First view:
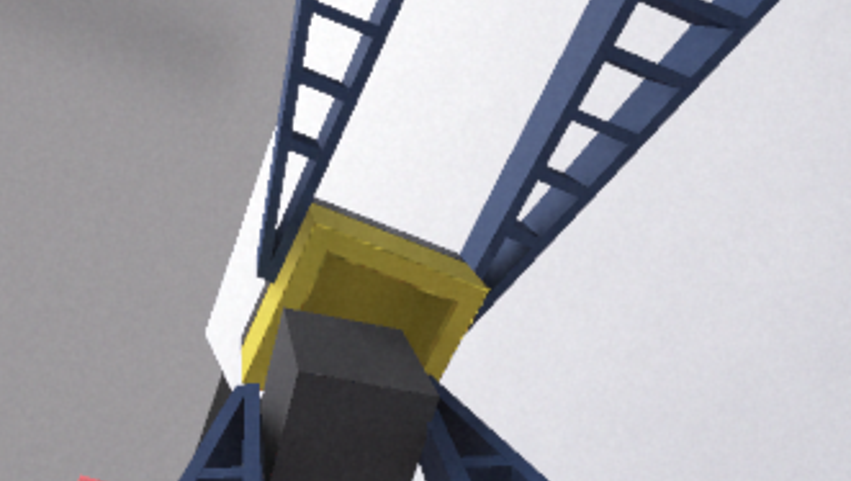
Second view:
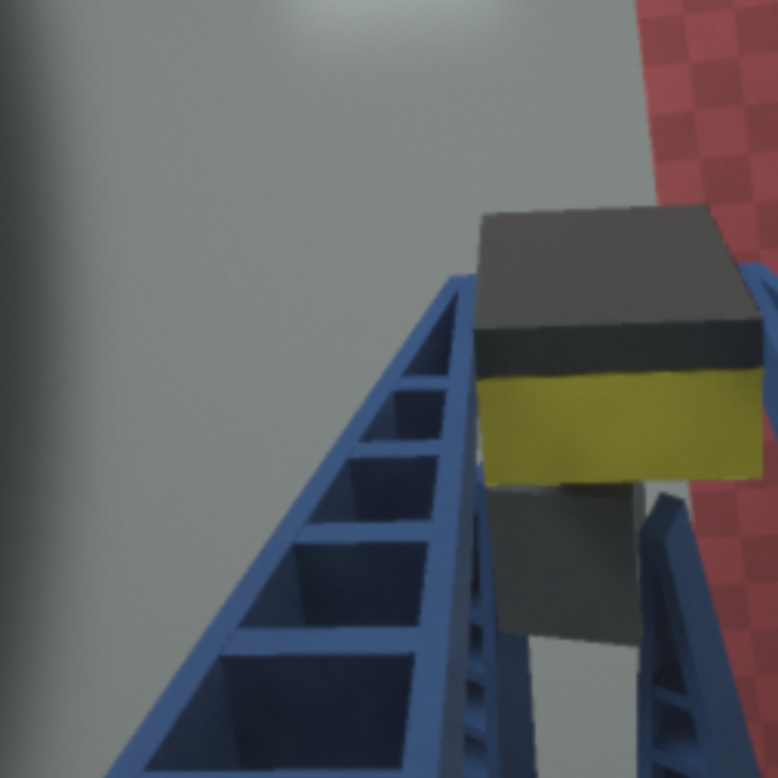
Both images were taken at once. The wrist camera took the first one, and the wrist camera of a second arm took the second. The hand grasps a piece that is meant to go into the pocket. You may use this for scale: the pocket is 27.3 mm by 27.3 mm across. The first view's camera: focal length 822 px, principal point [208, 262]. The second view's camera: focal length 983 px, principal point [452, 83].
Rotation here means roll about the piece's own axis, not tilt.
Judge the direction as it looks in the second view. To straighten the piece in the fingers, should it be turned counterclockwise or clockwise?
Clockwise
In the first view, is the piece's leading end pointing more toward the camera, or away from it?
Away
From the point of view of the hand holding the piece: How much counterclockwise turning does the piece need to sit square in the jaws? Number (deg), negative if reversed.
+16
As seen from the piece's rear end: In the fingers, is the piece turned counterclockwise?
No
